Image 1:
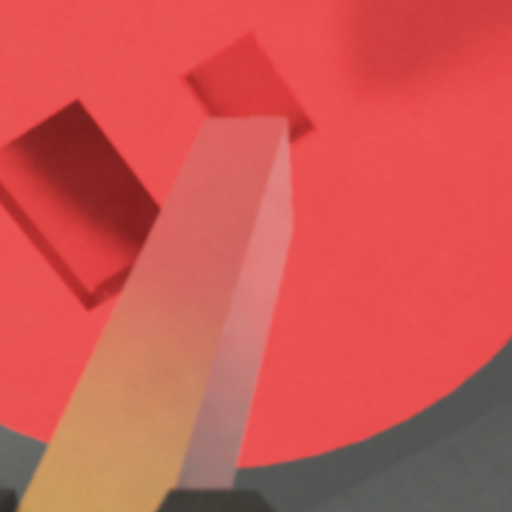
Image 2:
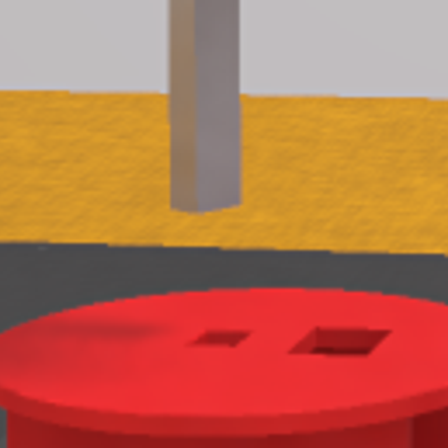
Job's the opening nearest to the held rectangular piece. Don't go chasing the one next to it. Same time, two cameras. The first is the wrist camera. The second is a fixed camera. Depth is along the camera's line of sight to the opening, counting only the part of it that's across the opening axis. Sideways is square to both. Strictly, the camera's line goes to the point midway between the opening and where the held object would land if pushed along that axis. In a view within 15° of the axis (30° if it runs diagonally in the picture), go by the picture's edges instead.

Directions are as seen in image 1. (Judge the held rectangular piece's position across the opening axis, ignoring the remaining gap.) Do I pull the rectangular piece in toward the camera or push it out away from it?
Push it out away from the camera, 1.7 mm.

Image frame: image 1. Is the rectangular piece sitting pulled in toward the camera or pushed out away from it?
Pulled in toward the camera, 1.7 mm.

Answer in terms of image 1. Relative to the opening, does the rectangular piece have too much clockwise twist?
Yes.

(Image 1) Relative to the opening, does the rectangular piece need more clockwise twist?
No.

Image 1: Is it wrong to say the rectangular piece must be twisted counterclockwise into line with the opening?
No

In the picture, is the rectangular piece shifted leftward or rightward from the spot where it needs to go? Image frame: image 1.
It's shifted rightward.

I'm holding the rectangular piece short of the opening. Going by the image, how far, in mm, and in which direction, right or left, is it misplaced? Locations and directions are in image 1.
2.5 mm, right
